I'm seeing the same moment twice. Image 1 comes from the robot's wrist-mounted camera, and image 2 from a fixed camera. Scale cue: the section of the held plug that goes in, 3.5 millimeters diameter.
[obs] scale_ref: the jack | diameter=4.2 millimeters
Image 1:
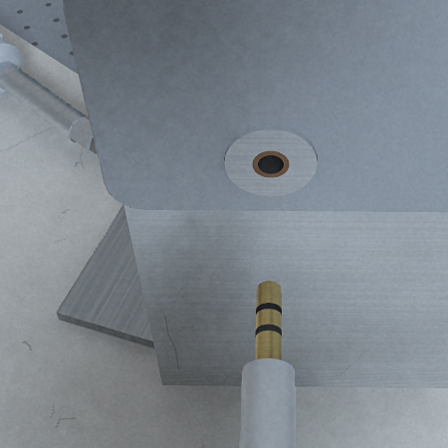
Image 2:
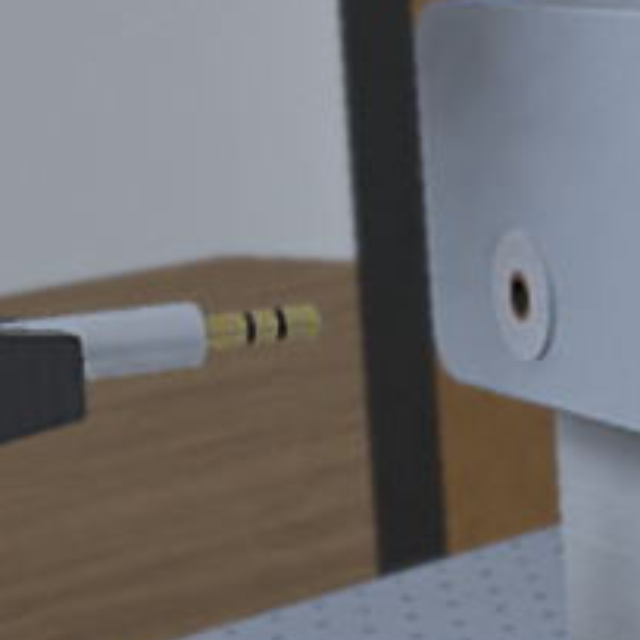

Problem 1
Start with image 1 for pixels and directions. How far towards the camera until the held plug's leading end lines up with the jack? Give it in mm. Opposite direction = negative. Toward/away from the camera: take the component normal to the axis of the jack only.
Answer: 0.0
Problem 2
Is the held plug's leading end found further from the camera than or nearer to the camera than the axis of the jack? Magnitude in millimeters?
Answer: 0.0 mm
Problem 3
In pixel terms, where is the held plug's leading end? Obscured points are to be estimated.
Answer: x=269, y=285
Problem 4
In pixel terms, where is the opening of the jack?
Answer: x=270, y=164
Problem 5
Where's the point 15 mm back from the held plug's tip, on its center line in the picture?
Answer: x=268, y=378
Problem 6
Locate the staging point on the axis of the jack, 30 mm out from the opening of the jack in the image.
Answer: x=269, y=319
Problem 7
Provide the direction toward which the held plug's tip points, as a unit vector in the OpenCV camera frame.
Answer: [0.01, -0.79, 0.61]
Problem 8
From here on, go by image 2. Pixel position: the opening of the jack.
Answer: x=519, y=296
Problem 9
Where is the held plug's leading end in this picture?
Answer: x=317, y=319
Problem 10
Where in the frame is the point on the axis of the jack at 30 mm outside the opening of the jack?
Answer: x=268, y=325
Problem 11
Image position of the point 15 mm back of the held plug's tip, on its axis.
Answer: x=185, y=335
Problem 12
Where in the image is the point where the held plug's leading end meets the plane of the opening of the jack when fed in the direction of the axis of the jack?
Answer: x=519, y=296
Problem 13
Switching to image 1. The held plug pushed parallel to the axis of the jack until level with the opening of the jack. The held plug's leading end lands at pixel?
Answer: x=270, y=164
